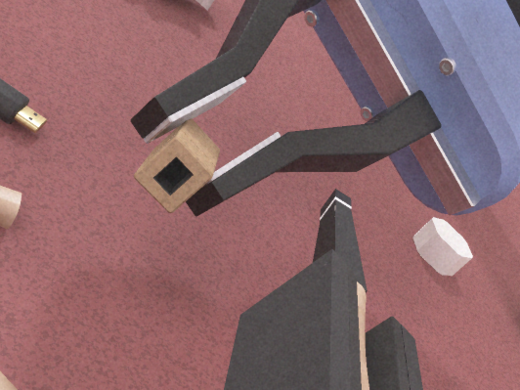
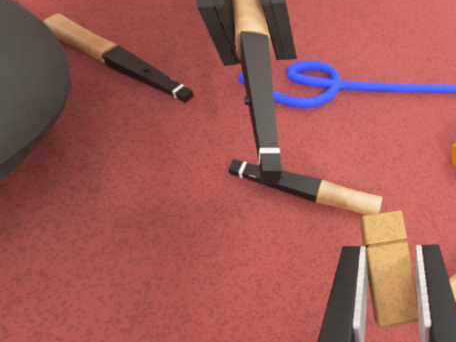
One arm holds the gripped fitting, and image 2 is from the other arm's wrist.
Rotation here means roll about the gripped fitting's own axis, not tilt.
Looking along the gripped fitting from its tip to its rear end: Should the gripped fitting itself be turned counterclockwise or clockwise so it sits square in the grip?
Counterclockwise

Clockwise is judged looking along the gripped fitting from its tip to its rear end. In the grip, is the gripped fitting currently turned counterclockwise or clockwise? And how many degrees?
Clockwise, 17°

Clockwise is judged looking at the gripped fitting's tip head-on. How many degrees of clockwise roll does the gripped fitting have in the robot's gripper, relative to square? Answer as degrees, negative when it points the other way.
17
